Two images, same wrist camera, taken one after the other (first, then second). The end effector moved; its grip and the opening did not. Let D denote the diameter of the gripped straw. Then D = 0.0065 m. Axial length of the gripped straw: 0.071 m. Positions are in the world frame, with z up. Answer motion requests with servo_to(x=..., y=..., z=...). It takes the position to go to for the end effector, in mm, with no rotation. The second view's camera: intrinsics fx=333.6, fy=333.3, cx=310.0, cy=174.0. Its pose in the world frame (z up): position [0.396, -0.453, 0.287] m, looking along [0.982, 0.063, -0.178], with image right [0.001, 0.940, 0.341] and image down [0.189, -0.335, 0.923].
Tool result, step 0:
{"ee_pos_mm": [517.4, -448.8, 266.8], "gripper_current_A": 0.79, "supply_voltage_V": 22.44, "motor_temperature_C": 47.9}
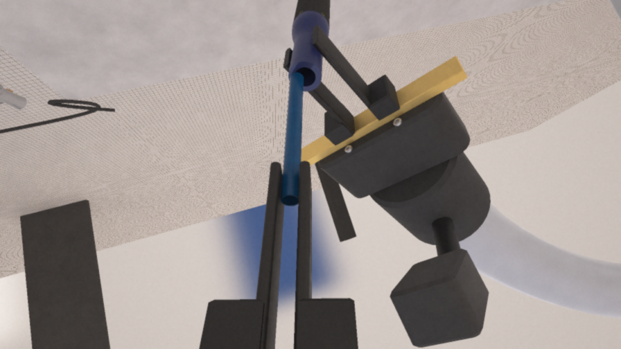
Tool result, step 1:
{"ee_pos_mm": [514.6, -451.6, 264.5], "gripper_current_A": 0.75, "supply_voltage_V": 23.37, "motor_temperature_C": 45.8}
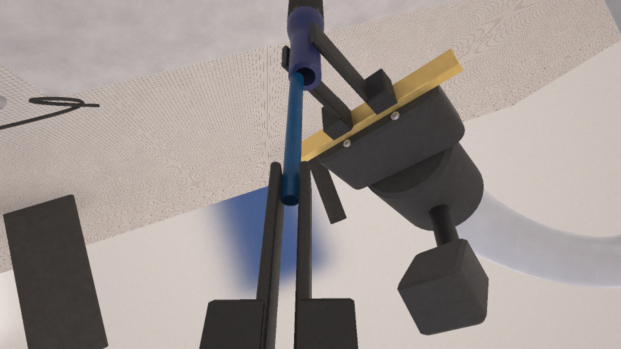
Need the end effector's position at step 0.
[517.4, -448.8, 266.8]
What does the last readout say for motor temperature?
45.8 C
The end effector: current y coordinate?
-451.6
